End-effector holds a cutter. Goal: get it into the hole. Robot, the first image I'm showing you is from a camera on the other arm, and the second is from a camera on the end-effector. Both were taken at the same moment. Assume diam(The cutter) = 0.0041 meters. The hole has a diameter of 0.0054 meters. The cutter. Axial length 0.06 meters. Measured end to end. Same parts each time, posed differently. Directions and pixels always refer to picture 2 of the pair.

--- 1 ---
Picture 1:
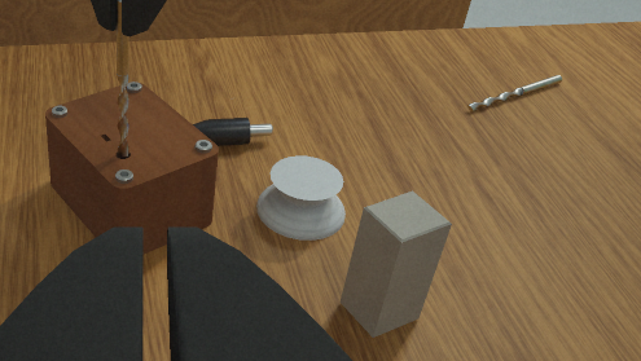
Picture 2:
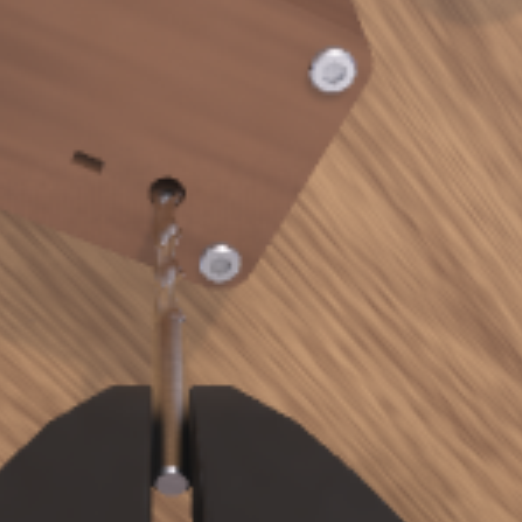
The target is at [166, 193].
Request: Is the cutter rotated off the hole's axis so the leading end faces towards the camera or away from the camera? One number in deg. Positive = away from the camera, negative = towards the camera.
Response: 0.0

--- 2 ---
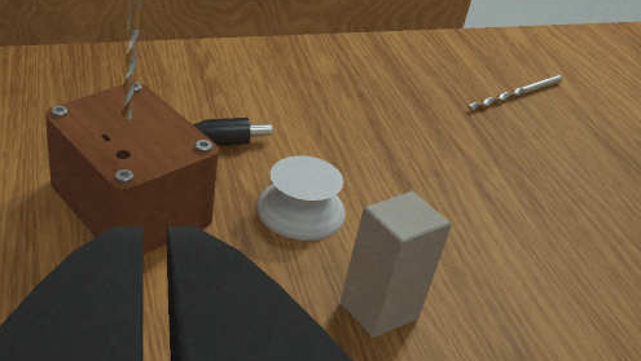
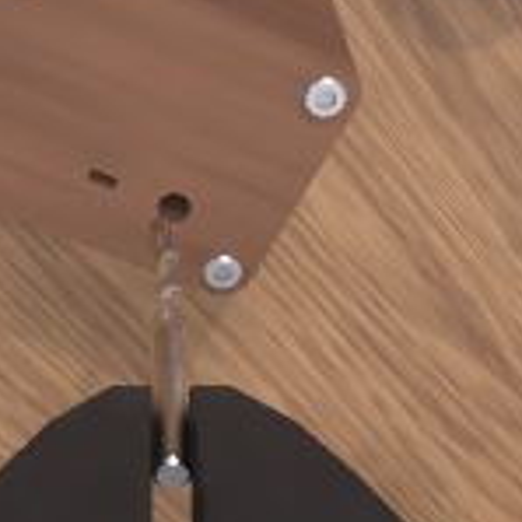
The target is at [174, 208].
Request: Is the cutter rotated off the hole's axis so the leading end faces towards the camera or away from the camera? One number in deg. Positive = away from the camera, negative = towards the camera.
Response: +5.5

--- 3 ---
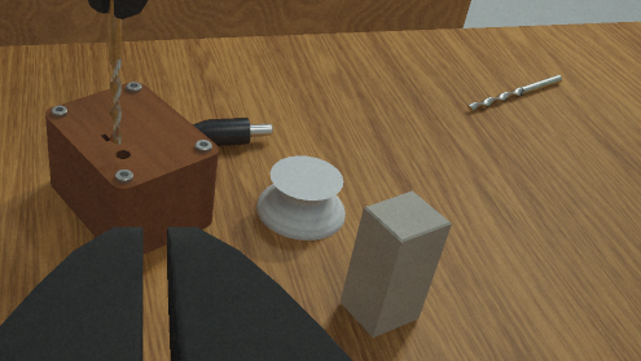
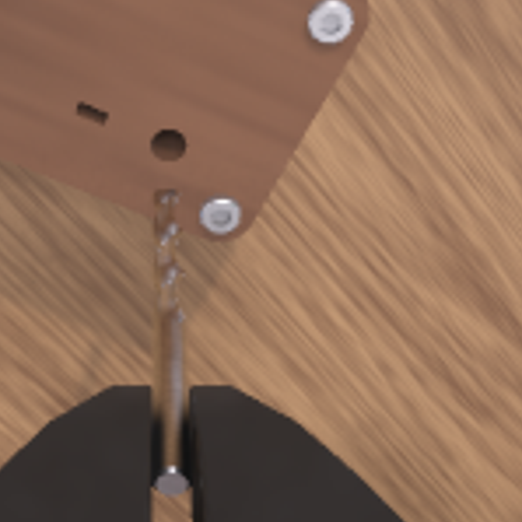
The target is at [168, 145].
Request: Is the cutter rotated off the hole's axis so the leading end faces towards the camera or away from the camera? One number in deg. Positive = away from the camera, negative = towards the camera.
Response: 0.0

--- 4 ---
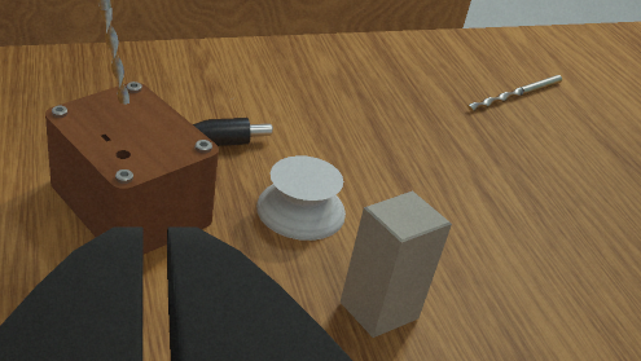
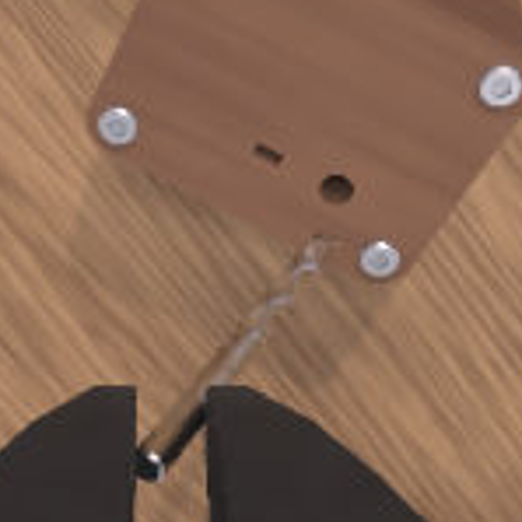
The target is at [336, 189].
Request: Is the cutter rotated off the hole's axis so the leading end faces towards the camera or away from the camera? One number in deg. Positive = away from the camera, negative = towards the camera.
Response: +3.4

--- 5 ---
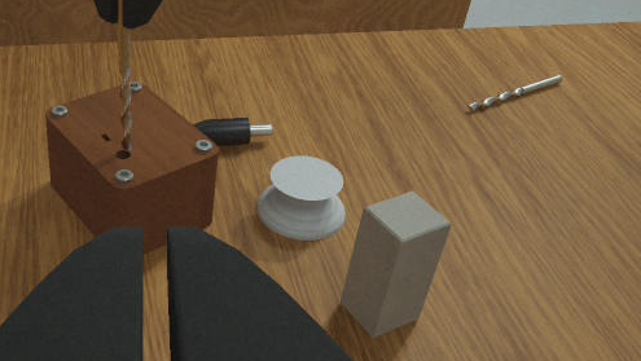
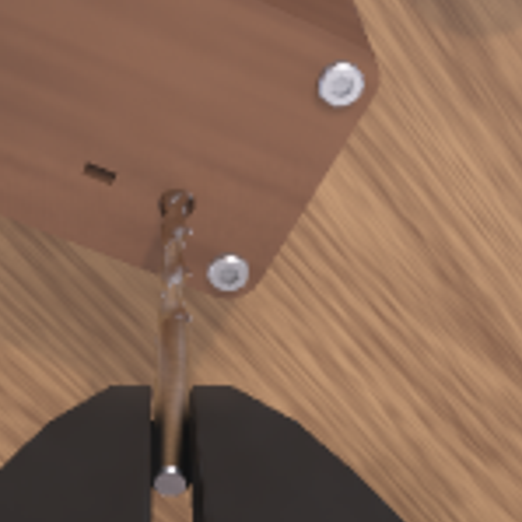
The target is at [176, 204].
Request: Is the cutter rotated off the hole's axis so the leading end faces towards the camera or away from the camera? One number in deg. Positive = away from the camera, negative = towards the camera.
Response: +0.1

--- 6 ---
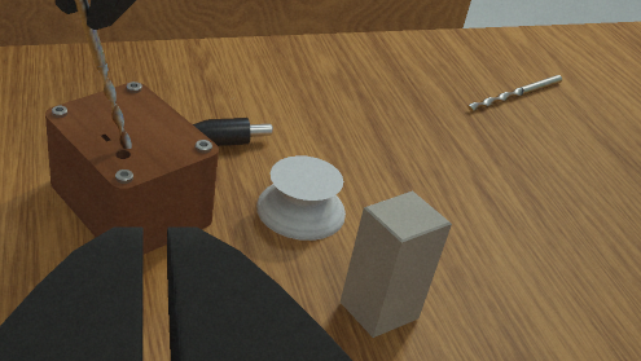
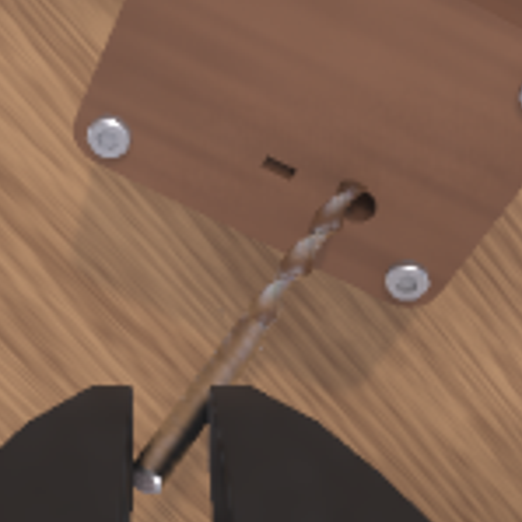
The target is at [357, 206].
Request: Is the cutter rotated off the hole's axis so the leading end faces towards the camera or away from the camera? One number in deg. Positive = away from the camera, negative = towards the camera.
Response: -3.8
